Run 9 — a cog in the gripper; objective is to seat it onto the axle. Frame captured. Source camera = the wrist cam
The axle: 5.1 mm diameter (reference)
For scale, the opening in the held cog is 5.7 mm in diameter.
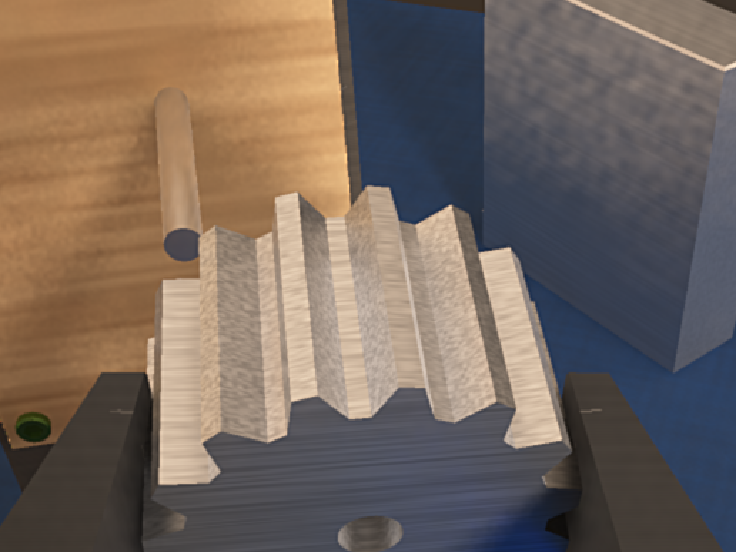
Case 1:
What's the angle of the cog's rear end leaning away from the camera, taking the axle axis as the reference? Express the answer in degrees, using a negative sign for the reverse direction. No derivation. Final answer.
7.3
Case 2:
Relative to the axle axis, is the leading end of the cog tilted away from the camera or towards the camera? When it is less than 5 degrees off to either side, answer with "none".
towards
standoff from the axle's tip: 39.1 mm
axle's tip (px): [183, 245]
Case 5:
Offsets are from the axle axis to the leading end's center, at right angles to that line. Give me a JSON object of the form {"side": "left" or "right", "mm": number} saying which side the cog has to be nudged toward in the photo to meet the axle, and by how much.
{"side": "left", "mm": 16.2}
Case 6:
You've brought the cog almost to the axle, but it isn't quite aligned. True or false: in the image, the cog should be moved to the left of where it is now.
True
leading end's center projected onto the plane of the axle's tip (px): [299, 149]
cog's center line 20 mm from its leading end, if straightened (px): [380, 483]
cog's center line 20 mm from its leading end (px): [366, 503]
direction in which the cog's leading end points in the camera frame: [-0.15, -0.78, 0.61]
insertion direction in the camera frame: [-0.22, -0.69, 0.69]
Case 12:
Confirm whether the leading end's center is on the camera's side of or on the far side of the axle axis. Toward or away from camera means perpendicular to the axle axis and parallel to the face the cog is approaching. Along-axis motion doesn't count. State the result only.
camera's side
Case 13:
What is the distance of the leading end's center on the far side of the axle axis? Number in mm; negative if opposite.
-11.7
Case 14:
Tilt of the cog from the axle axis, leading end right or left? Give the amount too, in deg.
right, 3.9 degrees
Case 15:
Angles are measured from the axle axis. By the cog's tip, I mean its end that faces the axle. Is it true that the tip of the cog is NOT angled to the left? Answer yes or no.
yes
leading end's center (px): [346, 341]
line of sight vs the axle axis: 32.9 degrees
